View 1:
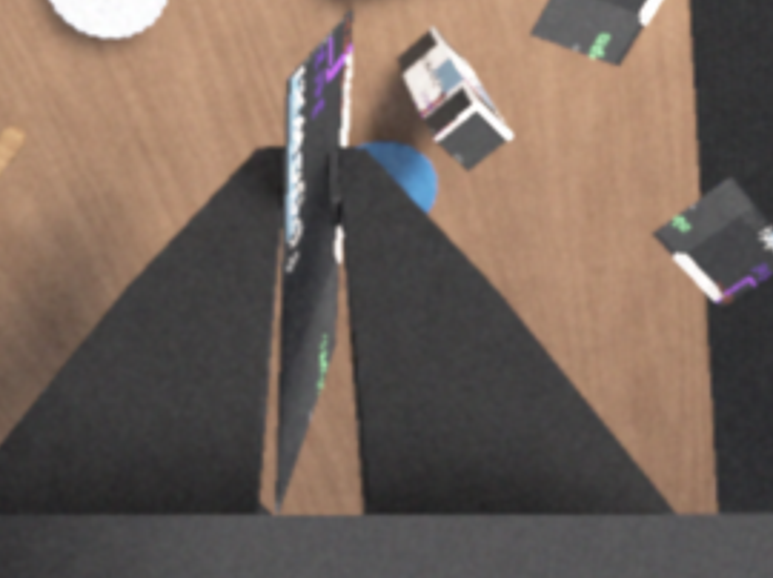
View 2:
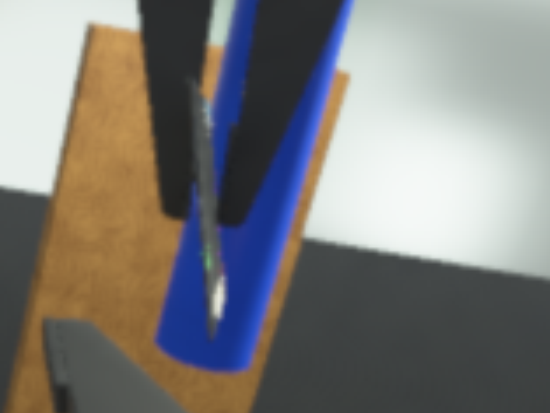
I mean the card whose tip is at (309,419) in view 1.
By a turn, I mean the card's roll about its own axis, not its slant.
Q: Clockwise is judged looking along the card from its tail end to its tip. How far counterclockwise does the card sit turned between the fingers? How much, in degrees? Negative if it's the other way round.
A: -13
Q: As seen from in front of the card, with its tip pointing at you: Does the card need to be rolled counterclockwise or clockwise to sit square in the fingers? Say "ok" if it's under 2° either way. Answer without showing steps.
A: clockwise
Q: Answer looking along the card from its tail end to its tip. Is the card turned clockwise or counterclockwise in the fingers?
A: clockwise
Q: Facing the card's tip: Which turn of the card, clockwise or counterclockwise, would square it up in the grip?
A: clockwise
